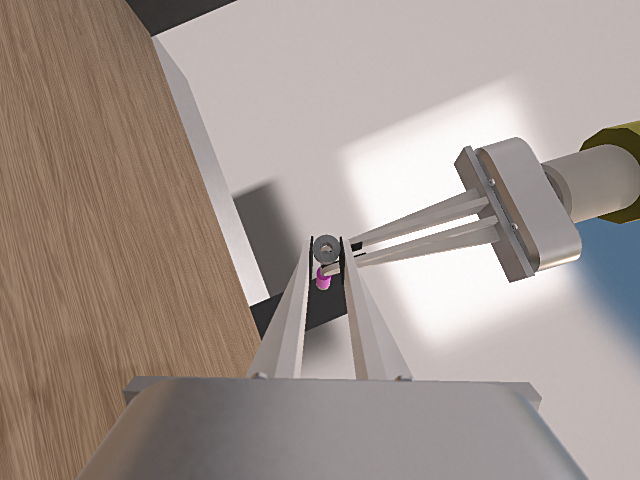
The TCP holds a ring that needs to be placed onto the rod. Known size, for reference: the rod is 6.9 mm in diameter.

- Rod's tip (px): (325, 254)
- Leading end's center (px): (326, 251)
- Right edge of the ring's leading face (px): (339, 252)
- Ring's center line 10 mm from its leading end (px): (326, 248)
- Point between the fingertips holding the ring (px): (326, 249)
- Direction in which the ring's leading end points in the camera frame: [0.00, 0.20, 0.98]
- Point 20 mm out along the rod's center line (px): (326, 246)
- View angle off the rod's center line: 15 degrees
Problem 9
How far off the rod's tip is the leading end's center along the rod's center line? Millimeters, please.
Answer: Can't tell exactly from this far: roughly 1 to 22 mm. A closer look would help.
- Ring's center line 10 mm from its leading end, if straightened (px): (326, 246)
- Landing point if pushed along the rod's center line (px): (325, 254)
